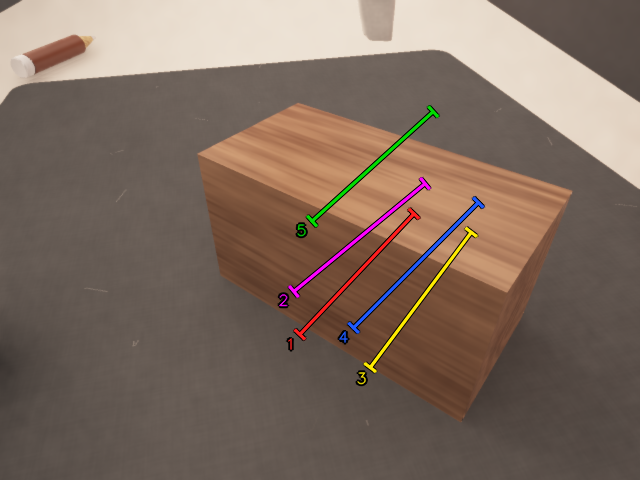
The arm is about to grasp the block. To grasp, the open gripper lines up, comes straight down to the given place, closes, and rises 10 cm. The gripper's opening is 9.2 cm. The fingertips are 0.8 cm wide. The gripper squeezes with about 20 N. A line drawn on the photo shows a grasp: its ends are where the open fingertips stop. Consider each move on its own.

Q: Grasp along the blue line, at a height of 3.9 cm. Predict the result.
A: It's held firmly, and lifts cleanly.

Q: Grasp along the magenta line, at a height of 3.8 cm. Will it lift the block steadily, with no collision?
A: Yes.

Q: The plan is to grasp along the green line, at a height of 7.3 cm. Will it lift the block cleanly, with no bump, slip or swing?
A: No.
